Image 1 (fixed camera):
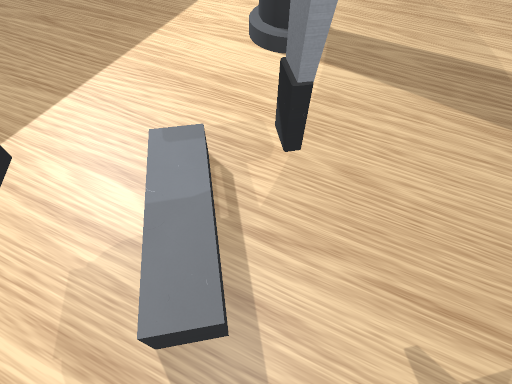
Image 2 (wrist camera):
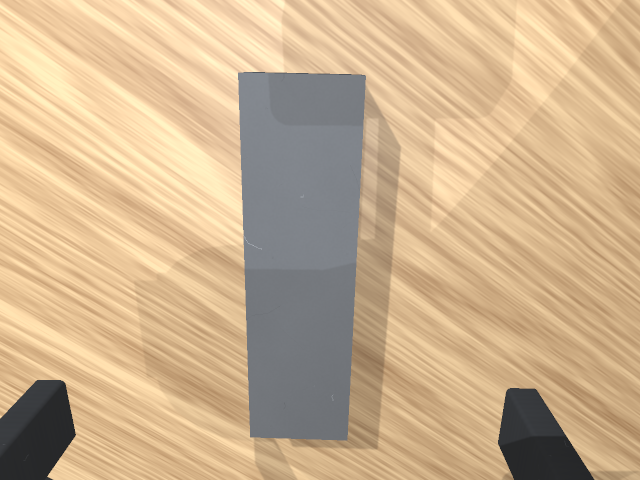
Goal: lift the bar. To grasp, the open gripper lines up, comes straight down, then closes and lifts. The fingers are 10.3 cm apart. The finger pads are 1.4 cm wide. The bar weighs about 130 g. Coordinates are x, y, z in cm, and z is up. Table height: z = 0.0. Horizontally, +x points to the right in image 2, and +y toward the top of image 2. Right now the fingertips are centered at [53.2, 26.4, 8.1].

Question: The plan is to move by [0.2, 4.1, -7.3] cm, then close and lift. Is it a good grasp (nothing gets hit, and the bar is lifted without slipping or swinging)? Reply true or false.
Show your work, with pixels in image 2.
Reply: Open fingertips: [161, 177] and [452, 180]
Their height above the table: 0.8 cm
Way in: clear.
The fingers overlap it by 2.1 cm from their tips.
Width at the pads: 3.6 cm
Once gripped, the pads press on it head-on.
Weight: about 130 g
Center of mass: [302, 264], 3.0 cm horizontally from the middle of where it's gripped
The pads can hold that.
Answer: true
